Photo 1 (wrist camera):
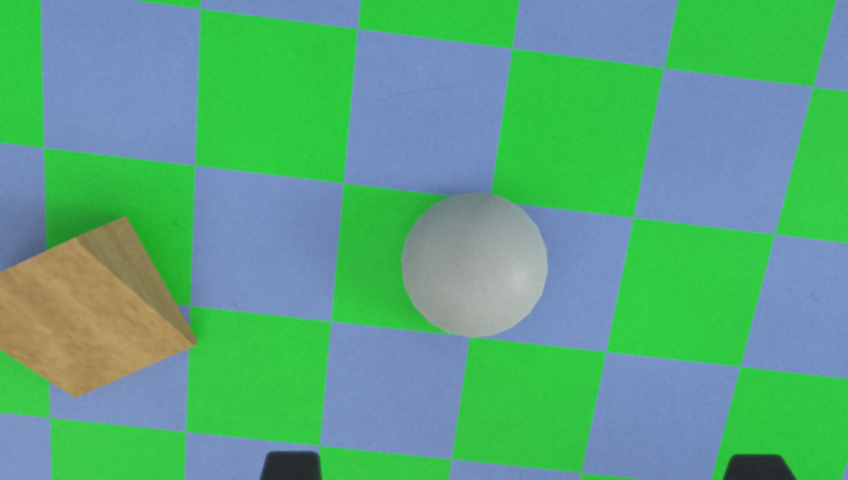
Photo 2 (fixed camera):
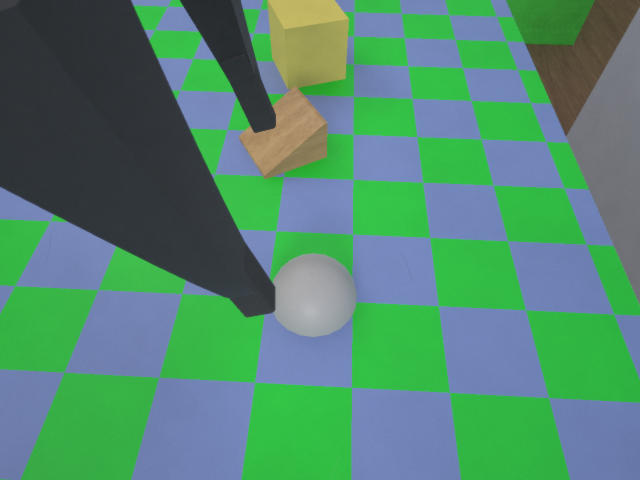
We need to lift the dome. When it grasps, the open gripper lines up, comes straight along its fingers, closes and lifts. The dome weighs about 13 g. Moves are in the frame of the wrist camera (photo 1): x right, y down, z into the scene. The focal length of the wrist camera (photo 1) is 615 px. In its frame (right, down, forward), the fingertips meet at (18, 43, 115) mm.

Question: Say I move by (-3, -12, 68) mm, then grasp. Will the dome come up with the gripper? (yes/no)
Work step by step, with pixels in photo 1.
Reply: Open fingertips: (349, 341) and (602, 343)
Their height above the table: 8 mm
Way in: clear.
The fingers overlap it by 2 mm from their tips.
They meet a corner or a slope.
That's too steep for friction to hold.
Answer: no

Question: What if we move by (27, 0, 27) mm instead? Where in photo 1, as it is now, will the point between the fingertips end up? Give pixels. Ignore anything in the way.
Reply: (622, 425)

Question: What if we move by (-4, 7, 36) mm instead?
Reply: (481, 444)
